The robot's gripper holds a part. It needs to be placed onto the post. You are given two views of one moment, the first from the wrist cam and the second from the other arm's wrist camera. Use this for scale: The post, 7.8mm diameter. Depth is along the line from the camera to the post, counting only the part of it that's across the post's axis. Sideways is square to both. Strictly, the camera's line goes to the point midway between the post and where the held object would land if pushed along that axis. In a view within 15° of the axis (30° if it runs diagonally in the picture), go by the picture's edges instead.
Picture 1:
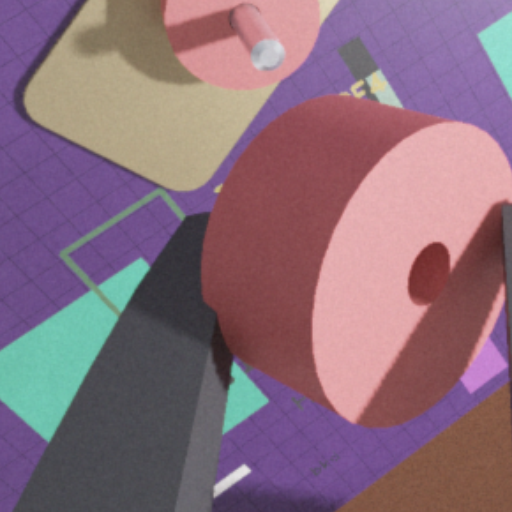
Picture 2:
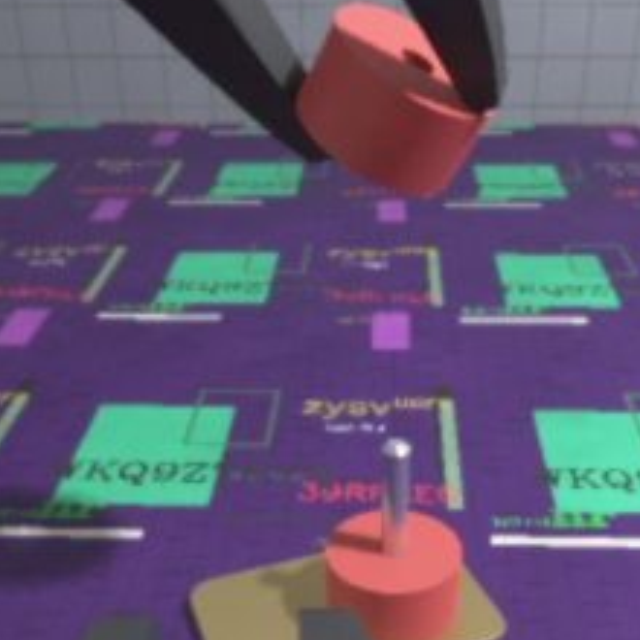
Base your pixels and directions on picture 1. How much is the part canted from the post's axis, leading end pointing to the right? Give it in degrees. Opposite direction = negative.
-29
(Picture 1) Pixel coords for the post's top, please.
[269, 57]
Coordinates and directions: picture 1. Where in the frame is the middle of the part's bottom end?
[319, 231]
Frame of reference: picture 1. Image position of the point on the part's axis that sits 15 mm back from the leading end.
[396, 260]
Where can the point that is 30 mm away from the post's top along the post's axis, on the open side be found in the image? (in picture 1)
[295, 100]
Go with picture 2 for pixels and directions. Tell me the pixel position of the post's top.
[395, 442]
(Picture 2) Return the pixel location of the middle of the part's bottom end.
[374, 139]
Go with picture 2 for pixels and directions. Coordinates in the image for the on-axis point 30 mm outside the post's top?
[398, 343]
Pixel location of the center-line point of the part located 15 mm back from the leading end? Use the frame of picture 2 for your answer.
[405, 83]
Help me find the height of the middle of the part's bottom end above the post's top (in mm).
81.3
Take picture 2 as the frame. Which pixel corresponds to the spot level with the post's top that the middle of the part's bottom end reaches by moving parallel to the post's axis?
[371, 438]
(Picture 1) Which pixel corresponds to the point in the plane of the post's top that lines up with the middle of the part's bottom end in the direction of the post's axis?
[239, 66]
